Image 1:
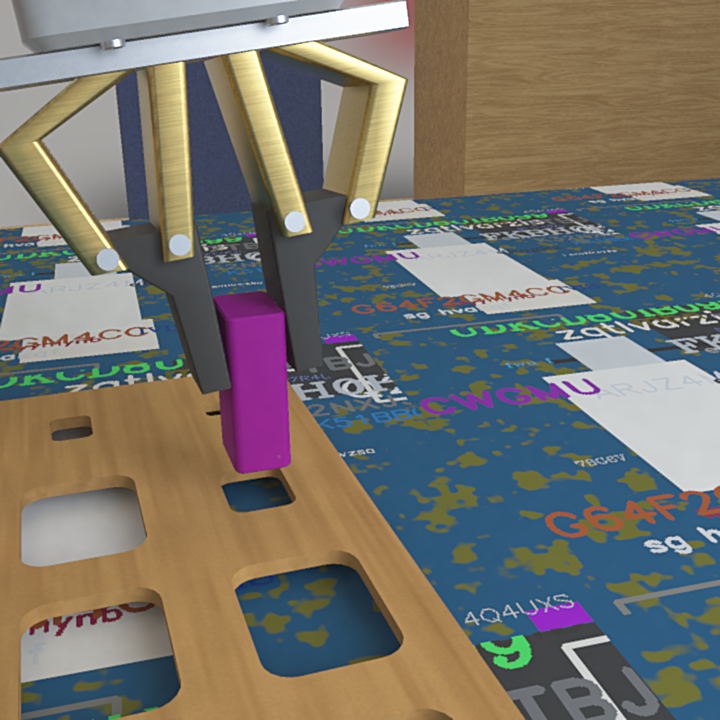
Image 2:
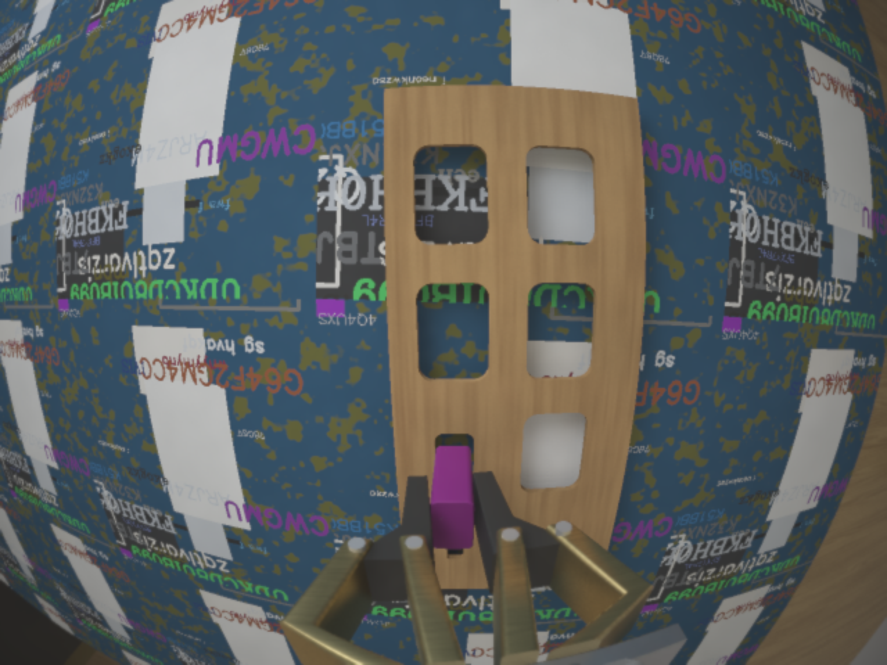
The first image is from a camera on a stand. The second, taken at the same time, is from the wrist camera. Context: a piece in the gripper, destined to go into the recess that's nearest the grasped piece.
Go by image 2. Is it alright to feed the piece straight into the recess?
Yes. It's lined up and straight, so slide it straight in.
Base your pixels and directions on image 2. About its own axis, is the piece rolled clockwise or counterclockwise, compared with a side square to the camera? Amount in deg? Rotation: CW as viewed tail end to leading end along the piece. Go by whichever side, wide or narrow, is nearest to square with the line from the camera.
Counterclockwise, 1°
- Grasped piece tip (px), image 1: (256, 453)
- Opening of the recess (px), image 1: (256, 487)
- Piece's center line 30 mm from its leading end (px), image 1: (249, 338)
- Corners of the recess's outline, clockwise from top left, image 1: (215, 472), (277, 462), (299, 503), (232, 514)
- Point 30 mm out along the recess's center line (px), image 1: (249, 376)
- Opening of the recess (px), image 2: (454, 457)
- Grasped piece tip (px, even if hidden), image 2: (453, 467)
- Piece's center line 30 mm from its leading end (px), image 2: (452, 511)
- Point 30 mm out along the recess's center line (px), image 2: (453, 497)
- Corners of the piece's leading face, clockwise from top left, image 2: (436, 446), (469, 446), (469, 486), (438, 487)
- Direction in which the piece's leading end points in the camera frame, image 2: [0.03, -0.19, 0.98]
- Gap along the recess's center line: 9.7 mm
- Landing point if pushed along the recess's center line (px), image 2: (453, 455)
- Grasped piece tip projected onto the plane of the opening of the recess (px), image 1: (258, 488)
